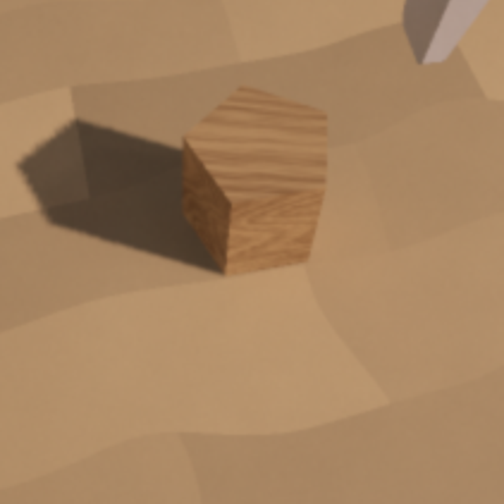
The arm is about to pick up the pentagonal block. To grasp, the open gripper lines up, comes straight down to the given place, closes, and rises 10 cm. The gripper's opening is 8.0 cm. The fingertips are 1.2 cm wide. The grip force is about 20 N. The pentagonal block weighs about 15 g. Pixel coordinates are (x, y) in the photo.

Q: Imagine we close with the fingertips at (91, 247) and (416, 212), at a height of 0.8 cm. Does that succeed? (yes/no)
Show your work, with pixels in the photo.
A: Way in: clear.
The fingers overlap it by 2.5 cm from their tips.
Width at the pads: 3.0 cm
Once gripped, the pads press on it about 20° from head-on.
Weight: about 15 g
Center of mass: (256, 184), 0.8 cm horizontally from the middle of where it's gripped
The pads can hold that.
Answer: yes
